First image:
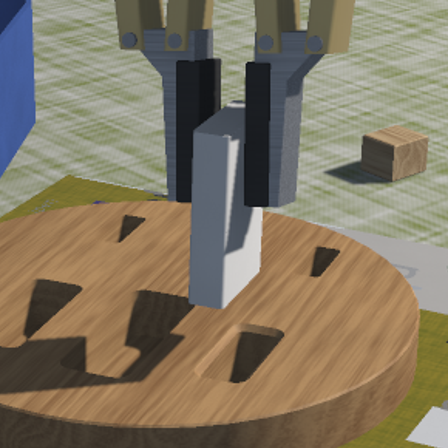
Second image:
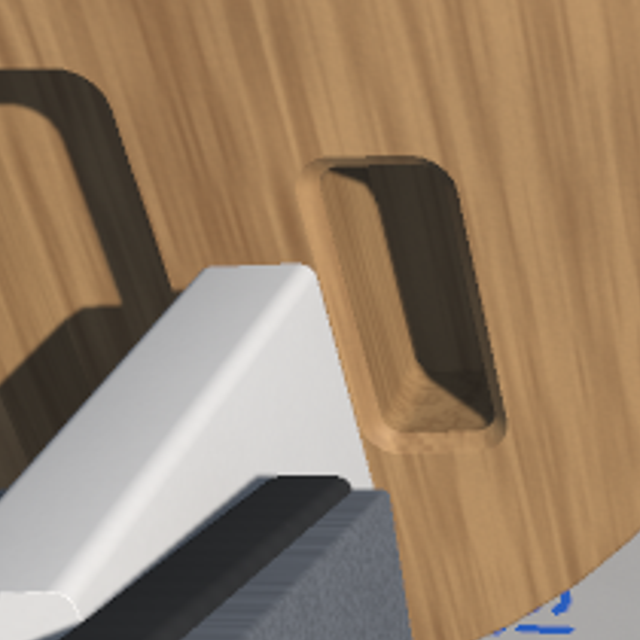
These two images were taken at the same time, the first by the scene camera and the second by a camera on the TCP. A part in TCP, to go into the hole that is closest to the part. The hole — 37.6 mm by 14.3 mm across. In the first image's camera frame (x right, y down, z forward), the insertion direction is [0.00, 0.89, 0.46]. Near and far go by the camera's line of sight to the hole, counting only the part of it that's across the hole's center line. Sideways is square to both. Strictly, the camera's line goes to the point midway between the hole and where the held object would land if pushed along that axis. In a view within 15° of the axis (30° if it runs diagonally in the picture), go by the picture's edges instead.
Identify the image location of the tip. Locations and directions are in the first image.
(224, 286)
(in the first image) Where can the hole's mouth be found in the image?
(240, 352)
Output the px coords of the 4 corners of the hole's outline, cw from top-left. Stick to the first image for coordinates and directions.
(240, 324), (280, 332), (240, 381), (197, 372)
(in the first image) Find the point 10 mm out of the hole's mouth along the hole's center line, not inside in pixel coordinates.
(240, 324)
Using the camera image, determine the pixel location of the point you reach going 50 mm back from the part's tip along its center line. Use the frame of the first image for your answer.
(230, 135)
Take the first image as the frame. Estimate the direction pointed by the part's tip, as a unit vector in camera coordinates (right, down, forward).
[-0.02, 0.90, 0.44]
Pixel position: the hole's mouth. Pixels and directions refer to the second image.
(407, 313)
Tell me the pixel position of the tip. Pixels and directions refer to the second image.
(296, 409)
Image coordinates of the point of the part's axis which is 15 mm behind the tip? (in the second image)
(247, 485)
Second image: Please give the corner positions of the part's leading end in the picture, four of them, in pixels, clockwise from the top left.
(194, 267), (313, 263), (387, 536), (280, 542)
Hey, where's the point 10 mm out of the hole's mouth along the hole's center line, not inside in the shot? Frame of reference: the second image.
(383, 355)
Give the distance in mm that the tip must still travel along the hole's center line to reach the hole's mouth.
22 mm
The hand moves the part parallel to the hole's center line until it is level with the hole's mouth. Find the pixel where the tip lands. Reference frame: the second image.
(356, 312)
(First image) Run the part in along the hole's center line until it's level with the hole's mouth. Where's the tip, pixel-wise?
(223, 348)
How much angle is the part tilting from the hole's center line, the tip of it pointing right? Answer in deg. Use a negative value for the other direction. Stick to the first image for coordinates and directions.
-1.1
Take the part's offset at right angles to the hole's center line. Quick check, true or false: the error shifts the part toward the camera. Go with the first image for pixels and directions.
False
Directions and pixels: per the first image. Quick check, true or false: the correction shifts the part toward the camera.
True
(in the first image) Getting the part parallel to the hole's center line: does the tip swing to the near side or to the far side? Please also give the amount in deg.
Far side, 1.4°
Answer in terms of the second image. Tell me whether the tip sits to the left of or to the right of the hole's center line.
Left
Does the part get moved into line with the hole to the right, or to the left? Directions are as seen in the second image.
right
